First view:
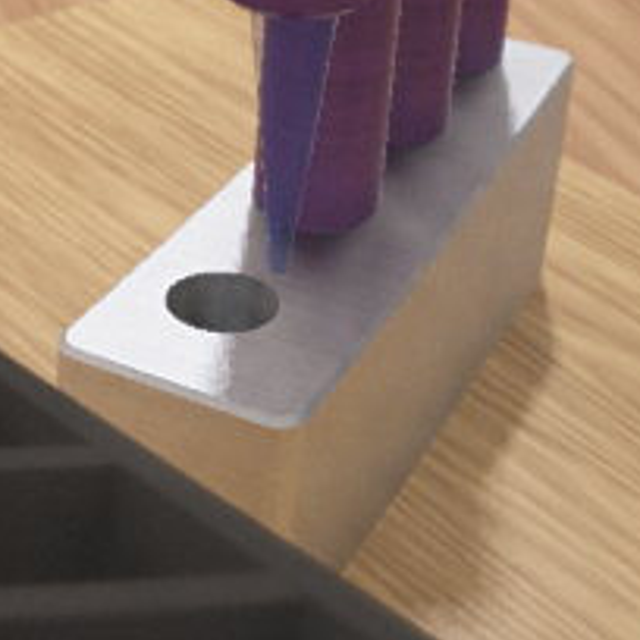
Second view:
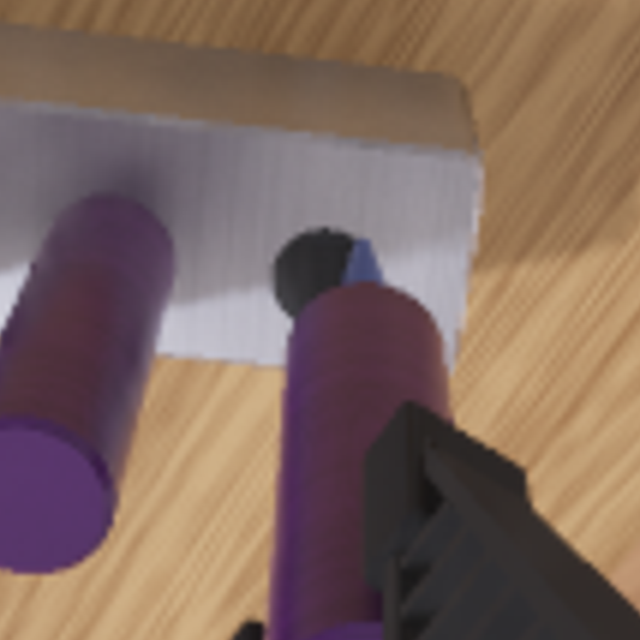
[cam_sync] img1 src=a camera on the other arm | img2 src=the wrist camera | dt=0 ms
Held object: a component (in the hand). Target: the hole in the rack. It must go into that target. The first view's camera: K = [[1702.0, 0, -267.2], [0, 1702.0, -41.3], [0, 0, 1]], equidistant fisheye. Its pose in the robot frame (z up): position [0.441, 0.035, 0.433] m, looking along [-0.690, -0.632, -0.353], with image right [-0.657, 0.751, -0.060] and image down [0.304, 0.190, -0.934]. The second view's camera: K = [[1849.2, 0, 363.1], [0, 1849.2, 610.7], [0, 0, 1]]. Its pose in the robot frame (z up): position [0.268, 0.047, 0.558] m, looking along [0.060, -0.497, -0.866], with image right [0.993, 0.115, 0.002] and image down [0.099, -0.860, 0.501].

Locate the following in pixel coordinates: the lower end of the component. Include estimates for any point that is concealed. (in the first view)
(277, 270)
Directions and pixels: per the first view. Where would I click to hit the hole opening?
(221, 301)
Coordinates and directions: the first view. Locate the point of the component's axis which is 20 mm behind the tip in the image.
(288, 119)
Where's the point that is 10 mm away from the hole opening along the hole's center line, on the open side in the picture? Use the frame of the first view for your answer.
(227, 232)
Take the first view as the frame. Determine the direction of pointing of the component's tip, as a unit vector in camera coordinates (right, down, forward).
[0.08, 0.93, 0.35]
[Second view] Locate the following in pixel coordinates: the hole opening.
(325, 280)
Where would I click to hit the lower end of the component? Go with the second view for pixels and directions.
(363, 245)
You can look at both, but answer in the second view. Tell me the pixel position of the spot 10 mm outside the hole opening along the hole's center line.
(324, 307)
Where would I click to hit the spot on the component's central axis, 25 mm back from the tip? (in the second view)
(364, 318)
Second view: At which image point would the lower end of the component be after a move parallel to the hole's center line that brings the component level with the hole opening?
(362, 221)
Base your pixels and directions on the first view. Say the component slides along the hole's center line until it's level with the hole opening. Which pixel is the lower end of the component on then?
(270, 337)
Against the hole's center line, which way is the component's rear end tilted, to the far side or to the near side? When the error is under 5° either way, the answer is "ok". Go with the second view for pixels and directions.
ok
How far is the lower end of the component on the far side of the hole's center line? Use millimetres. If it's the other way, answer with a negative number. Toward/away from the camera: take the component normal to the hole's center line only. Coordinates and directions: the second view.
-8
